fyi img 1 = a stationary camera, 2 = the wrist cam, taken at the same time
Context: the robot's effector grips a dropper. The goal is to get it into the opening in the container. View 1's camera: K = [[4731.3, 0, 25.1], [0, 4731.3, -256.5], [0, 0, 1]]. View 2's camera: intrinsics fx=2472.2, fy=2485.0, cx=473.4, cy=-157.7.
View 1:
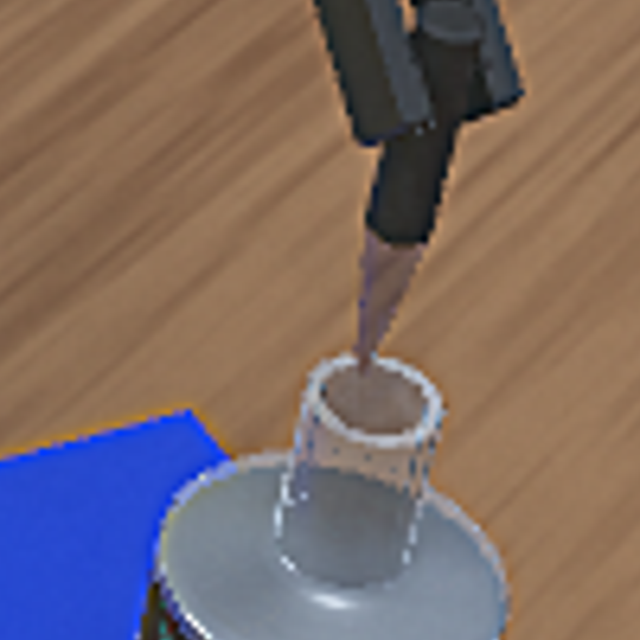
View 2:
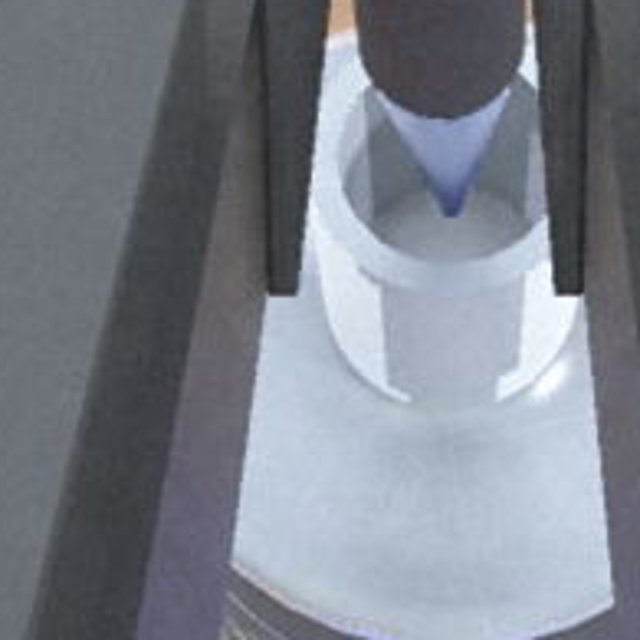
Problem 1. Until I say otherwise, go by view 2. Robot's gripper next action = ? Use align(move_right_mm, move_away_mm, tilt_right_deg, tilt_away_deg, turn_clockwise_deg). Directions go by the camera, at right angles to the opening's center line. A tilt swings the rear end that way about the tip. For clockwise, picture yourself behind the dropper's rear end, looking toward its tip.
align(0.0, 4.3, 1, 0, 0)
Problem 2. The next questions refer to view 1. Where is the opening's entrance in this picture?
[375, 400]
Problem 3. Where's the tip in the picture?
[361, 371]
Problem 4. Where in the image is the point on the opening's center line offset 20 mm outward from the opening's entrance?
[401, 290]
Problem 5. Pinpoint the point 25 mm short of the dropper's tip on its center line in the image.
[396, 233]
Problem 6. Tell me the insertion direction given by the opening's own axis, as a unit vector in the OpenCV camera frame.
[-0.14, 0.83, 0.53]
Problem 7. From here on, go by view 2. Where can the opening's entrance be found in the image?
[450, 155]
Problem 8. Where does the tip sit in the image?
[450, 205]
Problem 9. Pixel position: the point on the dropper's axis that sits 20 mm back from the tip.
[444, 85]
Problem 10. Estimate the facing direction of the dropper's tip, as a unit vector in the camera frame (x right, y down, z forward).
[0.01, 0.48, 0.88]
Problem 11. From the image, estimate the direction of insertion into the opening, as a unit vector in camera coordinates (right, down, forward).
[-0.01, 0.48, 0.88]
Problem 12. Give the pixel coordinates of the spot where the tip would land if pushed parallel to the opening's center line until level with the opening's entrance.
[450, 215]
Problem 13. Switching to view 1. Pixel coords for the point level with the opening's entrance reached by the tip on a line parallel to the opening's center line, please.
[358, 381]
